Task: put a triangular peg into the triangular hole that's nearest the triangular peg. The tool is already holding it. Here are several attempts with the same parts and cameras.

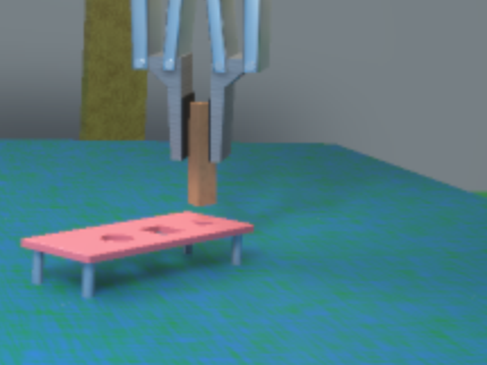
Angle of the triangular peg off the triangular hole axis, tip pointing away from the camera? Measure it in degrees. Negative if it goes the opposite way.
-2
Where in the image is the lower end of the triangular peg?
(200, 204)

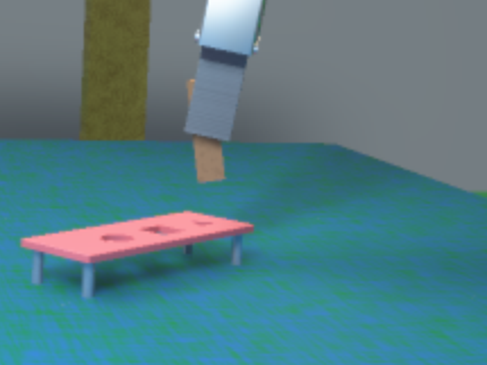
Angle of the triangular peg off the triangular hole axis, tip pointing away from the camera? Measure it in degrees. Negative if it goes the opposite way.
-2
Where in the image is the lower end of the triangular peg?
(208, 180)

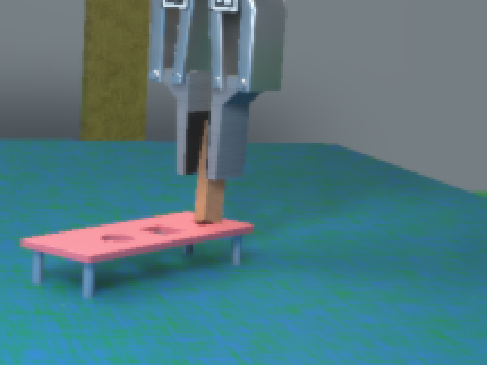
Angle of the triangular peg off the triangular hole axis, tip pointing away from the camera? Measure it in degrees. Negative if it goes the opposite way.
-16
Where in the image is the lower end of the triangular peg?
(206, 221)

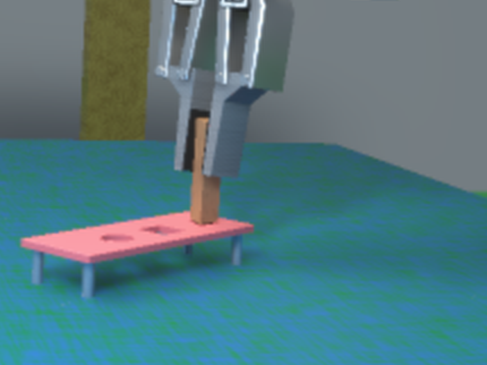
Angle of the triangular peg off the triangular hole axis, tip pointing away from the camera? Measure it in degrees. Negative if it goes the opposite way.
0
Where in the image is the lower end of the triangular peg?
(202, 221)

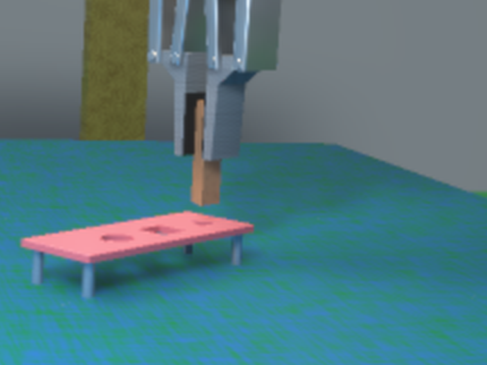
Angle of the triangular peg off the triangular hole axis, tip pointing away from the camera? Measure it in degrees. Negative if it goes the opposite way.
0
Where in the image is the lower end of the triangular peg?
(204, 203)
